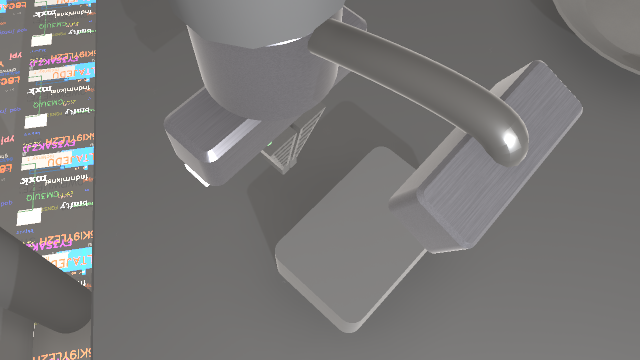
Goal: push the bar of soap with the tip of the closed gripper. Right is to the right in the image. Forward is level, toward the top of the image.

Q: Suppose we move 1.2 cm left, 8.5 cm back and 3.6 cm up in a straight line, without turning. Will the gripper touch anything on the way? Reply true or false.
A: false
